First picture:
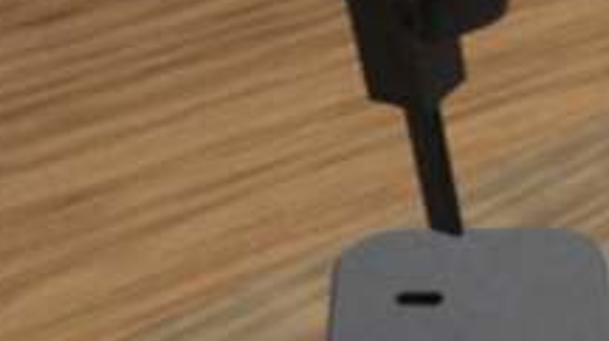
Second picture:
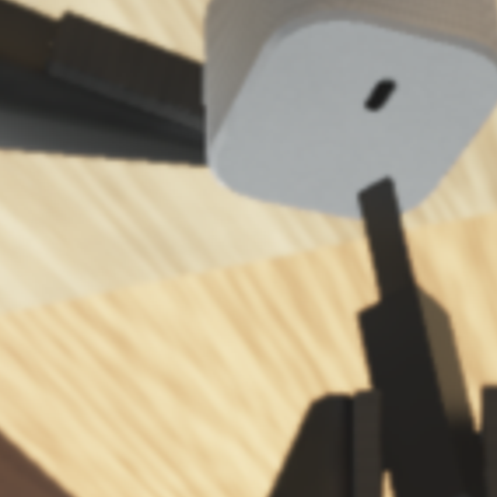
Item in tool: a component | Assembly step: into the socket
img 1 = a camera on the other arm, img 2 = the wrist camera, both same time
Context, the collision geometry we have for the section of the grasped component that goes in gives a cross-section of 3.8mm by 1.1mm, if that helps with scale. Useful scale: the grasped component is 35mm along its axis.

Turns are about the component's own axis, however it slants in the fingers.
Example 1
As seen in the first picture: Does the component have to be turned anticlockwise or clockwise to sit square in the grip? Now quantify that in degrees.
clockwise, 29°
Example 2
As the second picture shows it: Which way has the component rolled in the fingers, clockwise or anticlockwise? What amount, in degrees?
anticlockwise, 29°
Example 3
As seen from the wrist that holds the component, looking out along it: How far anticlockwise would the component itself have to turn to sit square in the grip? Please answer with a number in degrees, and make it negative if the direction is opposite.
-29
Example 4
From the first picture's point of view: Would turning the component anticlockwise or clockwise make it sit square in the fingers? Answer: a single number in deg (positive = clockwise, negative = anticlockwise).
+29
